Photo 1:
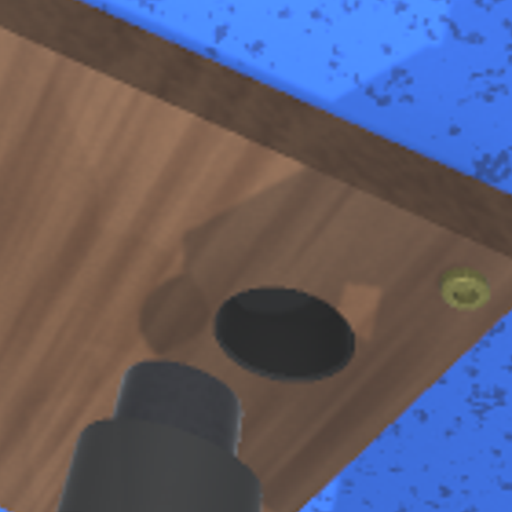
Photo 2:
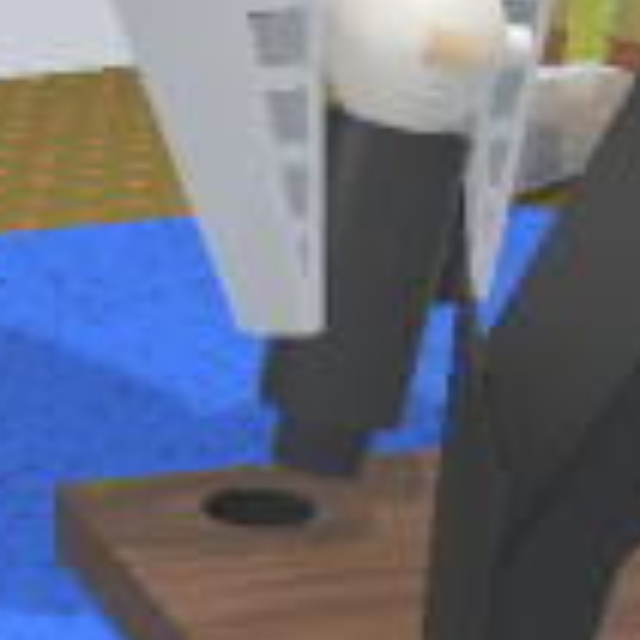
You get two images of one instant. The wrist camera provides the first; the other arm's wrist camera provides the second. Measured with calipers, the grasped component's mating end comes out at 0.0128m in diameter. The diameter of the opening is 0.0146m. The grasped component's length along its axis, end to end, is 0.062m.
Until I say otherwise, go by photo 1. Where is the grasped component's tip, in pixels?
[182, 392]

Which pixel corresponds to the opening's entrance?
[282, 336]

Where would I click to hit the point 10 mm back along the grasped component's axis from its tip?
[160, 499]

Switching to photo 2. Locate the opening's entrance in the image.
[258, 507]

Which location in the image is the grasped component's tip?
[316, 464]

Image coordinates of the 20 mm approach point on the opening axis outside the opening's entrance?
[265, 358]

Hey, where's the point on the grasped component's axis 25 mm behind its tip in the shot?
[361, 267]

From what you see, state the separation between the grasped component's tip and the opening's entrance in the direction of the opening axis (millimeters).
8.7

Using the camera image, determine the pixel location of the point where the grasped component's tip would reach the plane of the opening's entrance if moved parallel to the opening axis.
[312, 529]

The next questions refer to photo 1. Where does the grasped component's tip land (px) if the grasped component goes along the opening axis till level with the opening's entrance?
[192, 319]

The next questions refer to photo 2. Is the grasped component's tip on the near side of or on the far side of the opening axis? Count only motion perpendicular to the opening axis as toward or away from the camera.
near side

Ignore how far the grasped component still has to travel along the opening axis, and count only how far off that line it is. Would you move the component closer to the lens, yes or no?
No

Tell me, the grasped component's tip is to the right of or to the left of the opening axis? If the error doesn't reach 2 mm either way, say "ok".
right

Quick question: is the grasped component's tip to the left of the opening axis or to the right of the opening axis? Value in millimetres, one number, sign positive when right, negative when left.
7.1

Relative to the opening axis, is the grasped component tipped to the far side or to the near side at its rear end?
far side

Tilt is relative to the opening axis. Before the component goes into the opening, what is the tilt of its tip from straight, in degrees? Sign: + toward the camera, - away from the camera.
+4°

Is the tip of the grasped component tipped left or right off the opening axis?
left
